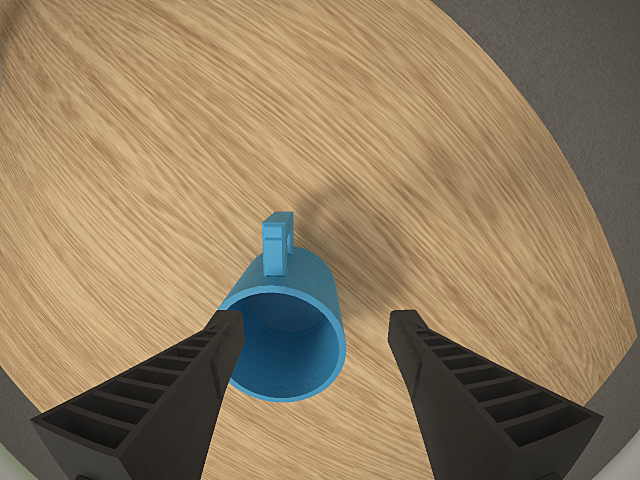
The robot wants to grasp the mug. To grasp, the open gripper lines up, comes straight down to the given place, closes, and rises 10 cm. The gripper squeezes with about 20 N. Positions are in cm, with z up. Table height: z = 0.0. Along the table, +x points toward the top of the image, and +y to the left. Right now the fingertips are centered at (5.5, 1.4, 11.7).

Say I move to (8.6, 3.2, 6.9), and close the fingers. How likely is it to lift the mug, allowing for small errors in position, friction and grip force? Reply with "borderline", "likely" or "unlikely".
borderline

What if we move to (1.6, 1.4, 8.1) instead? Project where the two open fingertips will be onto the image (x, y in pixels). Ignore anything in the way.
(265, 360) and (367, 359)

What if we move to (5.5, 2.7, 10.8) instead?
(217, 315) and (351, 317)
